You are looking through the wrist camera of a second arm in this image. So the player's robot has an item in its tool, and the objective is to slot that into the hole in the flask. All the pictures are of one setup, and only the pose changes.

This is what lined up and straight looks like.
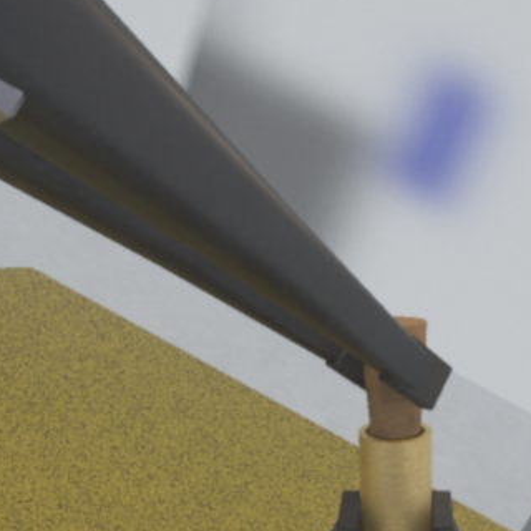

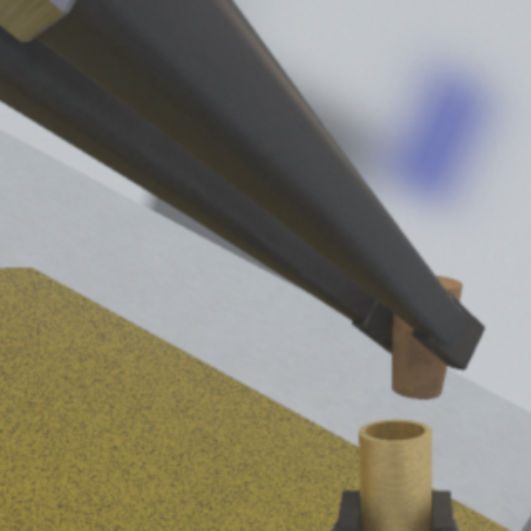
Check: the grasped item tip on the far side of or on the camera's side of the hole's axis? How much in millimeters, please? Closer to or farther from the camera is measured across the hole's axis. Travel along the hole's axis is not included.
2.4 mm to the far side
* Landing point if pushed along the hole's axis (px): (416, 427)

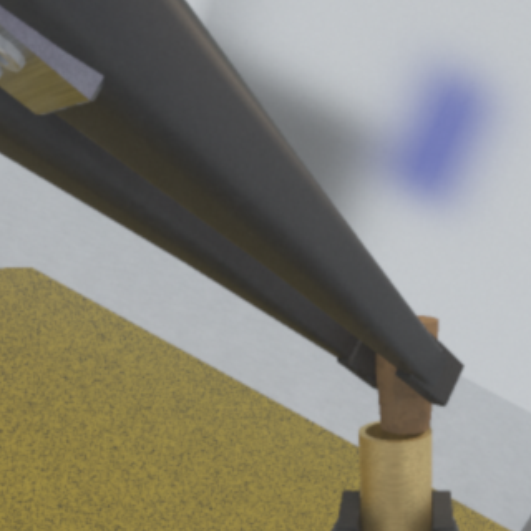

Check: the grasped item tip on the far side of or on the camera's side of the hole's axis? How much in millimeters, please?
2.4 mm to the far side
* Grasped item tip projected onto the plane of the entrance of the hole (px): (405, 427)

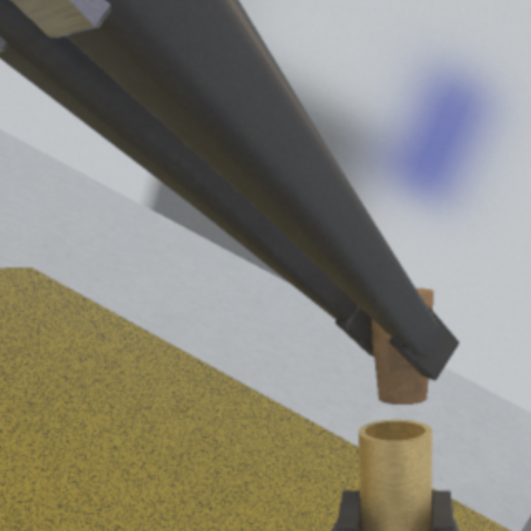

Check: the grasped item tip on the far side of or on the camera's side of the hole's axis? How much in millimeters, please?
7.1 mm to the far side
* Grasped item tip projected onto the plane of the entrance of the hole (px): (402, 422)

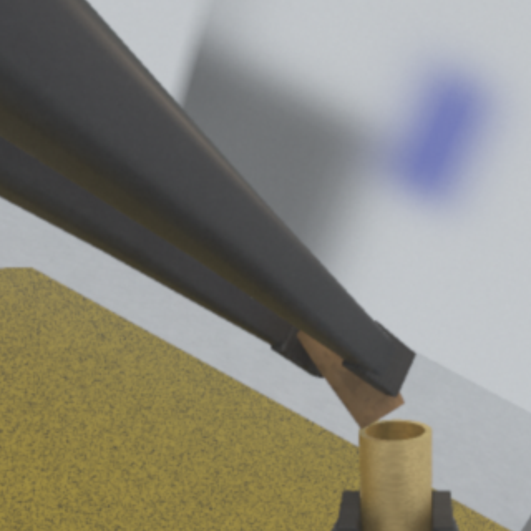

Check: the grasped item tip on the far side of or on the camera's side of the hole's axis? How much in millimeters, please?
2.8 mm to the camera's side
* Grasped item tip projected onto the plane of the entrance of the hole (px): (383, 434)

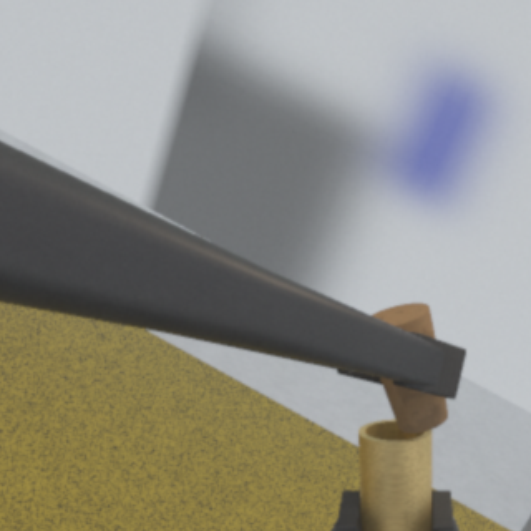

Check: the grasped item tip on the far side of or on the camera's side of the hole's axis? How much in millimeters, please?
2.6 mm to the camera's side
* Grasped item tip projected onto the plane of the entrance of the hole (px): (423, 433)

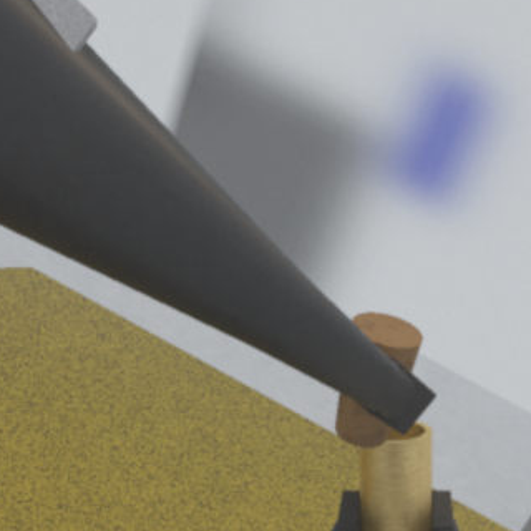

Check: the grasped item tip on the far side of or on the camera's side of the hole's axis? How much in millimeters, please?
8.6 mm to the camera's side
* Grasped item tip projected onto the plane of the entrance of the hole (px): (361, 441)

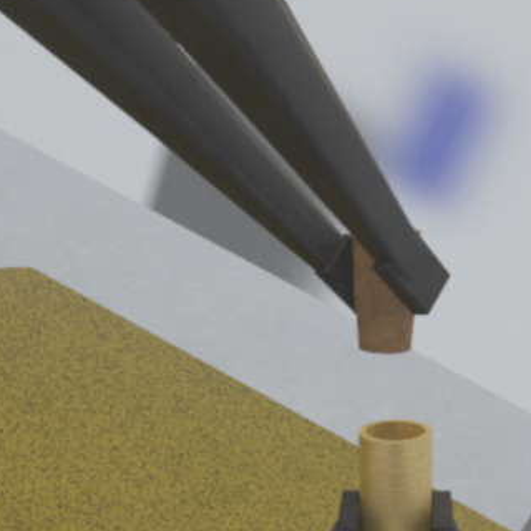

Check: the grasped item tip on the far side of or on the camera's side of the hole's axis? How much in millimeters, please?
1.2 mm to the far side
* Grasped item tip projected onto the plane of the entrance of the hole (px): (386, 429)
